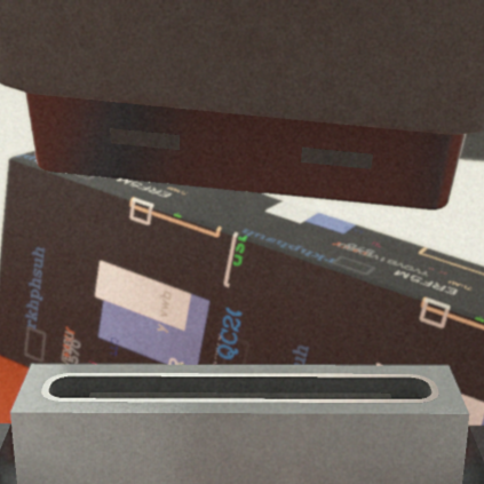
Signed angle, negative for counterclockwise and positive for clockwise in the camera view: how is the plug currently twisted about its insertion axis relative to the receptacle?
6.3°

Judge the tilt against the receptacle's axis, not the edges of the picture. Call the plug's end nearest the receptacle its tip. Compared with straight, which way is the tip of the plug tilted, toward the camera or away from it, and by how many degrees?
Away from the camera, 26.5°

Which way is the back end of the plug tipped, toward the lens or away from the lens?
Toward the lens
